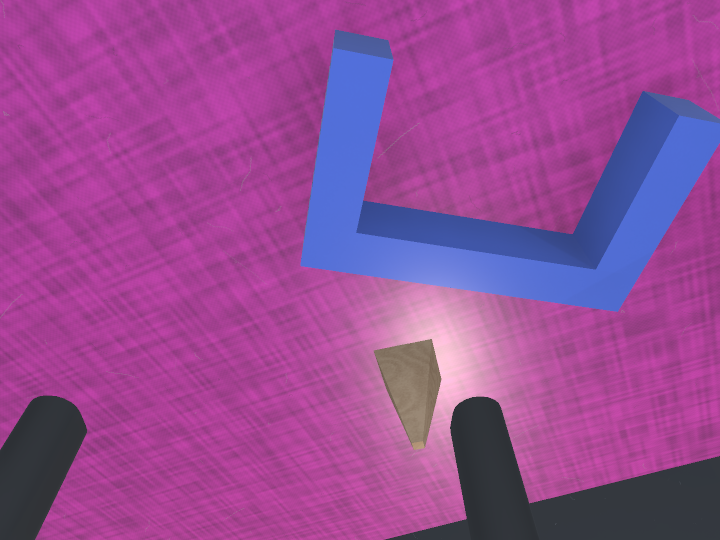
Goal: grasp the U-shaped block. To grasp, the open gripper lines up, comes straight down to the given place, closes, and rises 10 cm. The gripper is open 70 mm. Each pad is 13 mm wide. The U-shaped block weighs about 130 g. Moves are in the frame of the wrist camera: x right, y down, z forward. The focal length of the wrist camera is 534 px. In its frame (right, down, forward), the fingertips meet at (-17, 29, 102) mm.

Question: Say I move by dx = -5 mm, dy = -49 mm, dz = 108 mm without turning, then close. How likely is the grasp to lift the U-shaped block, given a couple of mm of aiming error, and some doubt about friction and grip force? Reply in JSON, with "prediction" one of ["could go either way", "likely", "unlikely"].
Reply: {"prediction": "could go either way"}
